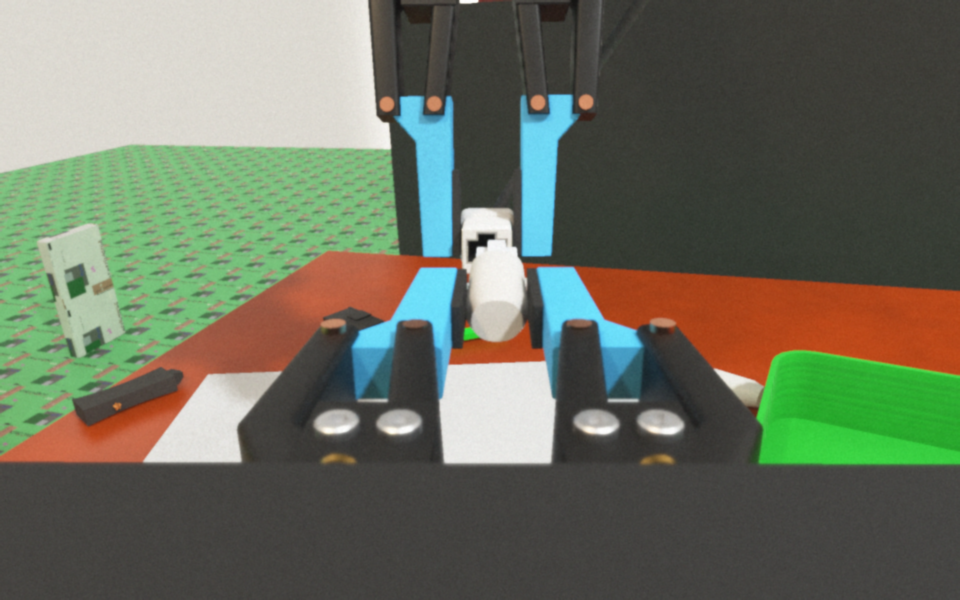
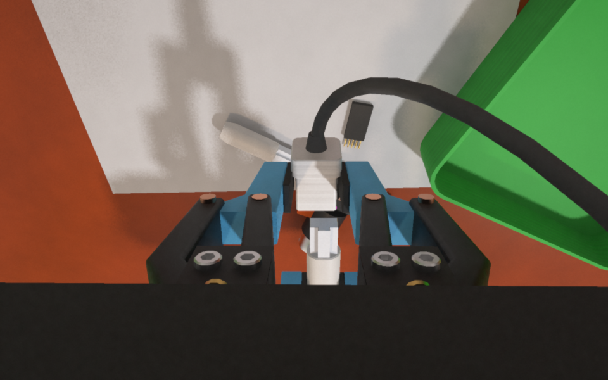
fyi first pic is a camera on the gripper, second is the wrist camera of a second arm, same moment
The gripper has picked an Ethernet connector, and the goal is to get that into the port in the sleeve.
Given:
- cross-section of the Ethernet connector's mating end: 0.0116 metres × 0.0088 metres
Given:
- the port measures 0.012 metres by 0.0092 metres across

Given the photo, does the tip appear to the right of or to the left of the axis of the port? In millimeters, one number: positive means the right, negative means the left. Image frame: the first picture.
3.2

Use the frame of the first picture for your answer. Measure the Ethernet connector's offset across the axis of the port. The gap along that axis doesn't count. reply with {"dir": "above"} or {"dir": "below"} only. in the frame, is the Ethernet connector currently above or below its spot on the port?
{"dir": "above"}

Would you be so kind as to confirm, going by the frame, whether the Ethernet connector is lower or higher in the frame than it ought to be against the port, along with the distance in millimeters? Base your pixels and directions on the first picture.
Higher, 0.8 mm
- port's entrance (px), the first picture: (486, 251)
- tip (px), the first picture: (496, 257)
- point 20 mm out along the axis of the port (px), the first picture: (485, 268)
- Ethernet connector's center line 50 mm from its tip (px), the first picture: (496, 315)
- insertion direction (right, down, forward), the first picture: [0.02, -0.33, 0.95]
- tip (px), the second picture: (323, 222)
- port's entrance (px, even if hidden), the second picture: (316, 200)
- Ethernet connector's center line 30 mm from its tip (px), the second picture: (323, 273)
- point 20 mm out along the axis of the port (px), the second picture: (316, 237)
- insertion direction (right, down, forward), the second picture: [-0.02, -0.83, -0.56]
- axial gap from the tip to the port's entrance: 10.9 mm
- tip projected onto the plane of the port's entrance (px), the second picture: (324, 201)
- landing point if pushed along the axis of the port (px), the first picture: (496, 248)
